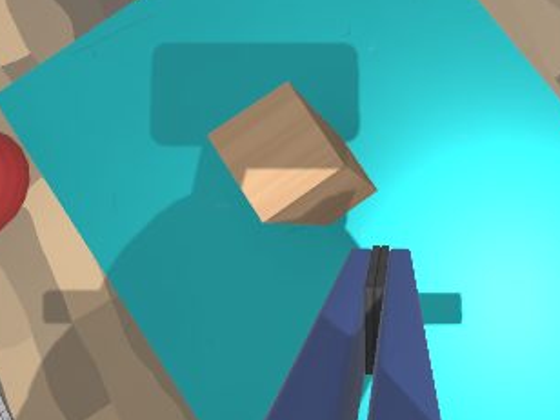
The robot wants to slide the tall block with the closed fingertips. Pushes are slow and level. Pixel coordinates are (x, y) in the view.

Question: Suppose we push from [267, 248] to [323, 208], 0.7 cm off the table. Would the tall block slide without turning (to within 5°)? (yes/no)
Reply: no
